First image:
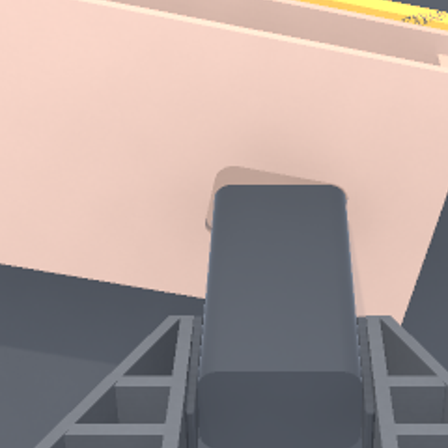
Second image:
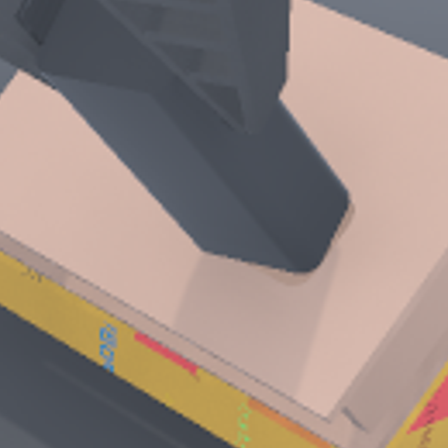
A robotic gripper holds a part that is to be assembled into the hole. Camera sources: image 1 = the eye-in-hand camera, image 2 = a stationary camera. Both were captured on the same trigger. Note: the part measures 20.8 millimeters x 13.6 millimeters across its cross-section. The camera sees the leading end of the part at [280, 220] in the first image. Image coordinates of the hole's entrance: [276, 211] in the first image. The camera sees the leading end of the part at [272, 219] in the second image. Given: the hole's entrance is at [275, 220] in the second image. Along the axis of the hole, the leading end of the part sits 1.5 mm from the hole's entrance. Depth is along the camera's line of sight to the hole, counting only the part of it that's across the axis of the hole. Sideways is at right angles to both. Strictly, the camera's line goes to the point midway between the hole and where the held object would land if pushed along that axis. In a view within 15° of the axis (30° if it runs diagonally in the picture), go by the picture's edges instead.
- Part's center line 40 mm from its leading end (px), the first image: [280, 402]
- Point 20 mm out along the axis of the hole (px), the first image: [275, 291]
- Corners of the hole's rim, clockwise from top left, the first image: [218, 162], [352, 187], [330, 258], [201, 235]
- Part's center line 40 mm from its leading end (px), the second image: [127, 41]
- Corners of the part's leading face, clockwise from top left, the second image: [232, 163], [357, 188], [314, 278], [190, 249]
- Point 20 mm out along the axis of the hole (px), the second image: [208, 137]
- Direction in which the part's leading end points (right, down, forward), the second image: [0.41, 0.34, 0.85]
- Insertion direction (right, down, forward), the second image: [0.41, 0.34, 0.85]
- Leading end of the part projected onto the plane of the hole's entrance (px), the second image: [277, 225]
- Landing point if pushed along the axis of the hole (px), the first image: [280, 214]

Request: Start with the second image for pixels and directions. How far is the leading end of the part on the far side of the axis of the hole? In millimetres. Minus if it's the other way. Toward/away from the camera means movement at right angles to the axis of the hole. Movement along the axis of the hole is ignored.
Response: -0.9

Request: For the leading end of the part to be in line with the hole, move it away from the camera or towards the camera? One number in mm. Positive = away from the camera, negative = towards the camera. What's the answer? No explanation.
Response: 0.9

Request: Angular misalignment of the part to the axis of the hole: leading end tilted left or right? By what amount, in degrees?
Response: 0°

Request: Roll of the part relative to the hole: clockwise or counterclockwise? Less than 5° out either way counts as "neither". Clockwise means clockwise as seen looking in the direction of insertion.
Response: Counterclockwise

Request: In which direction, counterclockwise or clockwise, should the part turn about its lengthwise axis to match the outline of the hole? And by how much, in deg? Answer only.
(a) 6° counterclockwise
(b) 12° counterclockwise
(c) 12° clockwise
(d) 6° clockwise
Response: c
